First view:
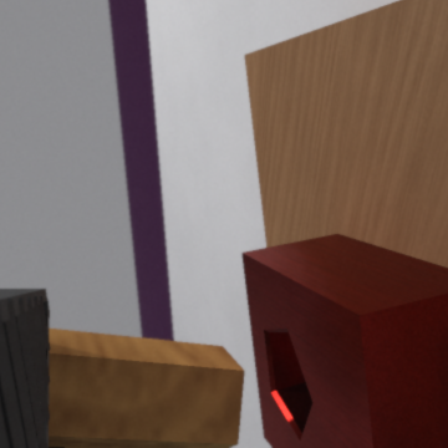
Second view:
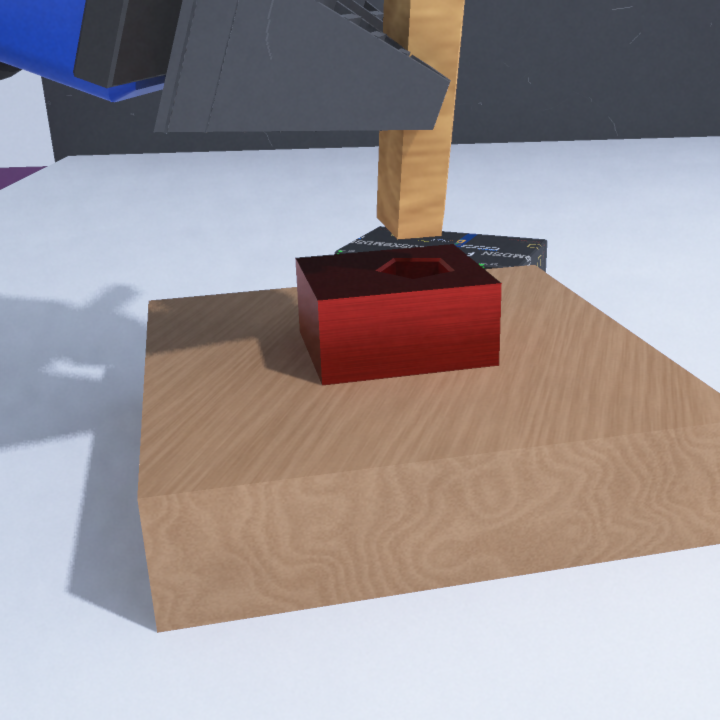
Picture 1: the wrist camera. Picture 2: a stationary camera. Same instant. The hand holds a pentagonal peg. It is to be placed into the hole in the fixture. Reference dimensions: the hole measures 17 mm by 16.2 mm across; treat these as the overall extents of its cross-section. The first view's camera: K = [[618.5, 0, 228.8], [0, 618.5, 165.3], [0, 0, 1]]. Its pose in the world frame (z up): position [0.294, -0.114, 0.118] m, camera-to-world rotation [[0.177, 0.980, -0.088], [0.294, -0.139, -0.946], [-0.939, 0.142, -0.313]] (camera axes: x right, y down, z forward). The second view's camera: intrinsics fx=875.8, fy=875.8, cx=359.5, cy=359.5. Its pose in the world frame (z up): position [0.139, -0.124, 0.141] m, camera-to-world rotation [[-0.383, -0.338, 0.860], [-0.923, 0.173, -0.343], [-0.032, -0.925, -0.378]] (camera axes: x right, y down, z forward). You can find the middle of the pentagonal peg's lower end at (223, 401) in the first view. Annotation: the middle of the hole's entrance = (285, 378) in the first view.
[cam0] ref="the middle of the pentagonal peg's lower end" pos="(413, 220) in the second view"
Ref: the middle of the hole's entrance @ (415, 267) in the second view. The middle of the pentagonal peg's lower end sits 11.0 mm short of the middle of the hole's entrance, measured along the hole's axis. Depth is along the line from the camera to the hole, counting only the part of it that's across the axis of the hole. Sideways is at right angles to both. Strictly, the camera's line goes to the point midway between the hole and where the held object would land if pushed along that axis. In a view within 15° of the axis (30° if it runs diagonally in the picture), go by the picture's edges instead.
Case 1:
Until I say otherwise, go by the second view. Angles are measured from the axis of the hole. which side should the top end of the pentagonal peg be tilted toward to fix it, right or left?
left
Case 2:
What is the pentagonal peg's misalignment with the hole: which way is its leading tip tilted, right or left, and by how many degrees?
Left, 4 degrees
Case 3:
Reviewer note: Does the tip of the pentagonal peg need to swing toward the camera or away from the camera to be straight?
The tip needs to swing 19° toward the camera.
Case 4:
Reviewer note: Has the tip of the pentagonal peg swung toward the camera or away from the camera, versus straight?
The tip has swung 19° away from the camera.
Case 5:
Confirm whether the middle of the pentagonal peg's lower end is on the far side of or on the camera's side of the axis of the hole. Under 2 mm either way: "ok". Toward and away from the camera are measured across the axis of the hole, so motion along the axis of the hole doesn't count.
ok
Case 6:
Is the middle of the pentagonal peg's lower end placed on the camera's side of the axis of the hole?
No
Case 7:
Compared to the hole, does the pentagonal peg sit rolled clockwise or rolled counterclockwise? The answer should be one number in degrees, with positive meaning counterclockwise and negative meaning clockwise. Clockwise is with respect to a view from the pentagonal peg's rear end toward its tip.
-20
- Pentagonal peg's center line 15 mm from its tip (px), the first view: (130, 394)
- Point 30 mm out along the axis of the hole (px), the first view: (100, 428)
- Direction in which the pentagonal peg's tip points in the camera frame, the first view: [0.92, 0.20, 0.34]
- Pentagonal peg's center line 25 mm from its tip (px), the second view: (419, 121)
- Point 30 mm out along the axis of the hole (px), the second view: (414, 138)
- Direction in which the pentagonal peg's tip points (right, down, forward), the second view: [-0.02, 0.75, 0.66]
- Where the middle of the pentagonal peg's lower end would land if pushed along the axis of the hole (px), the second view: (413, 266)
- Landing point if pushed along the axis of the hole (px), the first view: (287, 383)
